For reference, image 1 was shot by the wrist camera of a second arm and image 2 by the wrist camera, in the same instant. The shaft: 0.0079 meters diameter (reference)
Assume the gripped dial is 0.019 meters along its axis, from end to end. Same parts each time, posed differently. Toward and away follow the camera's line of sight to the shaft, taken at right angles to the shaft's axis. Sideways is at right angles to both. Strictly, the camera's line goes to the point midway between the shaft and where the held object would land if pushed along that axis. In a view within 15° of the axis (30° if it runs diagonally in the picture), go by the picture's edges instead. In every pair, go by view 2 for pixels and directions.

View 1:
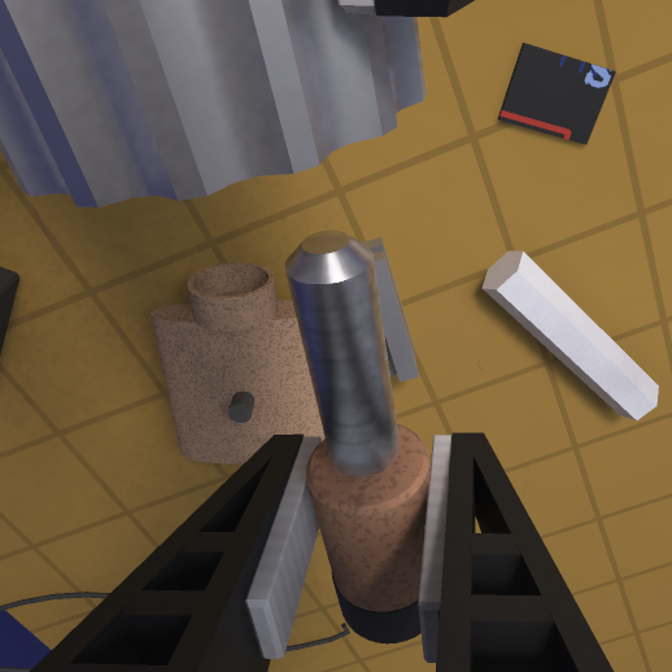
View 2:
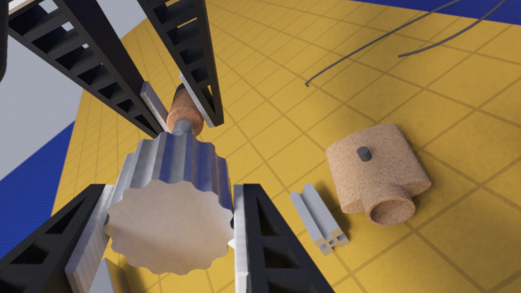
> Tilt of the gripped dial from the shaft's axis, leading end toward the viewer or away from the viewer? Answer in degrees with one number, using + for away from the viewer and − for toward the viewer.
1
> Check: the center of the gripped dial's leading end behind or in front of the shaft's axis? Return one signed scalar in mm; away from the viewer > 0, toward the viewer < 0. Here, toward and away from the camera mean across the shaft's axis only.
-5.8
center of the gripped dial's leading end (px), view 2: (176, 178)
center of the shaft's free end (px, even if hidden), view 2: (174, 167)
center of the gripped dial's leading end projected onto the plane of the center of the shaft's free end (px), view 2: (181, 152)
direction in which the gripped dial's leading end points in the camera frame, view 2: [0.00, -0.50, 0.87]
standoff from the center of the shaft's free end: 12.5 mm

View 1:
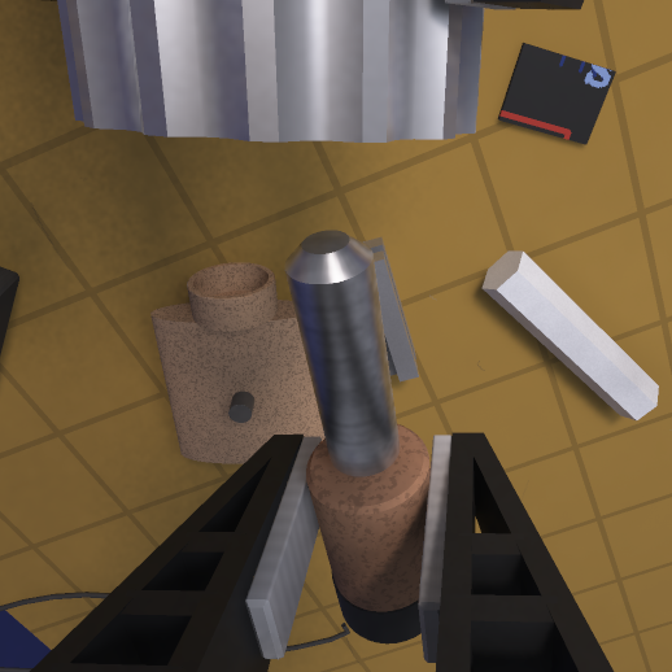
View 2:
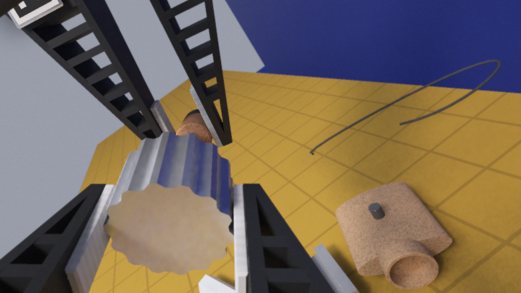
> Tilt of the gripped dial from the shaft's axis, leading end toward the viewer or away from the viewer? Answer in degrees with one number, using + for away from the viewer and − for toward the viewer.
-16
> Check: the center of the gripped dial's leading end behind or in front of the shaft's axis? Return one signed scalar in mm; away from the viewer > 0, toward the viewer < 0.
-1.5
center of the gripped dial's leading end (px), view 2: (178, 177)
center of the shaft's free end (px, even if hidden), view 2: (182, 167)
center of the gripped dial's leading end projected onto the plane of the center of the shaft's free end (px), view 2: (184, 163)
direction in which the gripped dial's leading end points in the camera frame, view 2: [0.05, -0.53, 0.84]
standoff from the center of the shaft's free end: 10.9 mm

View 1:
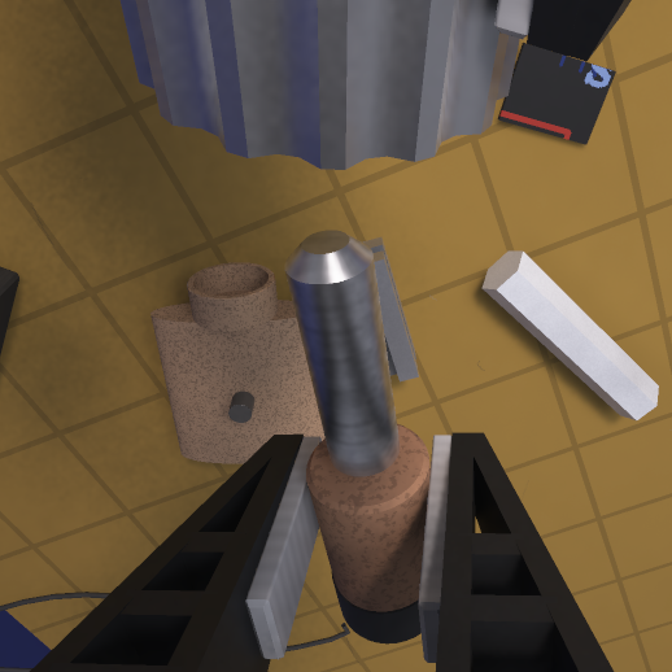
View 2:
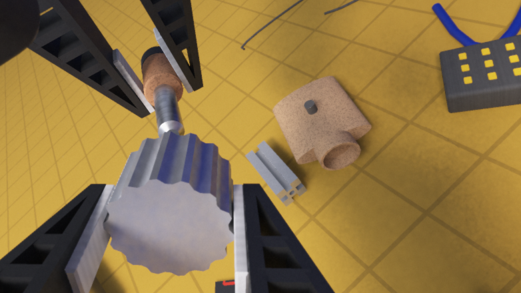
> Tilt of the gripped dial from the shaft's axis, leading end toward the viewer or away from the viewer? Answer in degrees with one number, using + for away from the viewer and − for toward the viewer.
6
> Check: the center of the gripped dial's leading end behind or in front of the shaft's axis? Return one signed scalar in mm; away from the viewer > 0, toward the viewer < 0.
4.8
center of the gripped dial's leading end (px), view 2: (179, 178)
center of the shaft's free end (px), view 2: (172, 135)
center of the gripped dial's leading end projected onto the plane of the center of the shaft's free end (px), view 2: (173, 148)
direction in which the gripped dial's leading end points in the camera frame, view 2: [0.06, -0.50, 0.87]
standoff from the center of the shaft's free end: 13.3 mm

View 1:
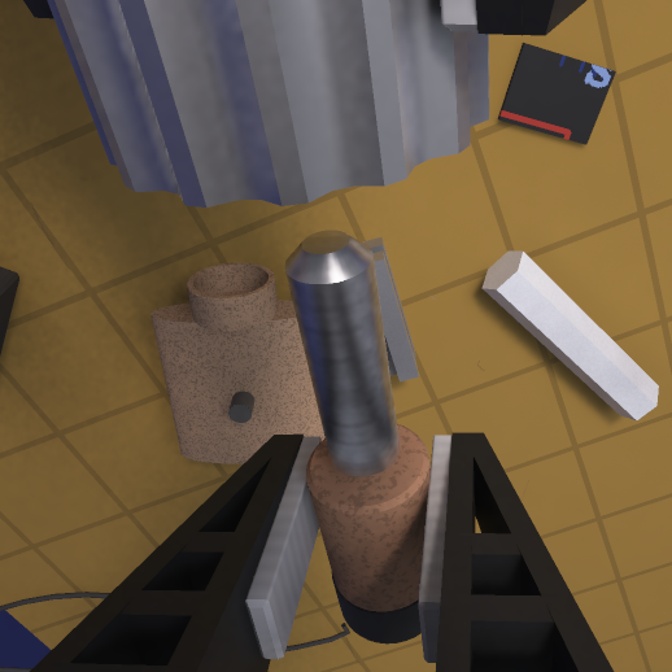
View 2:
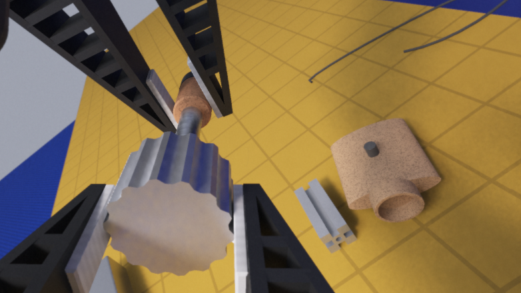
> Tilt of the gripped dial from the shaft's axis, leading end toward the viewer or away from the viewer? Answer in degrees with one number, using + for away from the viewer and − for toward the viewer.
0
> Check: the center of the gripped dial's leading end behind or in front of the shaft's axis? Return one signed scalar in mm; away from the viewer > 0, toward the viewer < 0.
0.0
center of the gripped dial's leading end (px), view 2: (179, 178)
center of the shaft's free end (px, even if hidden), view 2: (183, 156)
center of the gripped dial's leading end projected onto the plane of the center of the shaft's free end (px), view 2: (183, 156)
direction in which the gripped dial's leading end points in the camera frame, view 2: [0.06, -0.50, 0.87]
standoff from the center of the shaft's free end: 10.4 mm
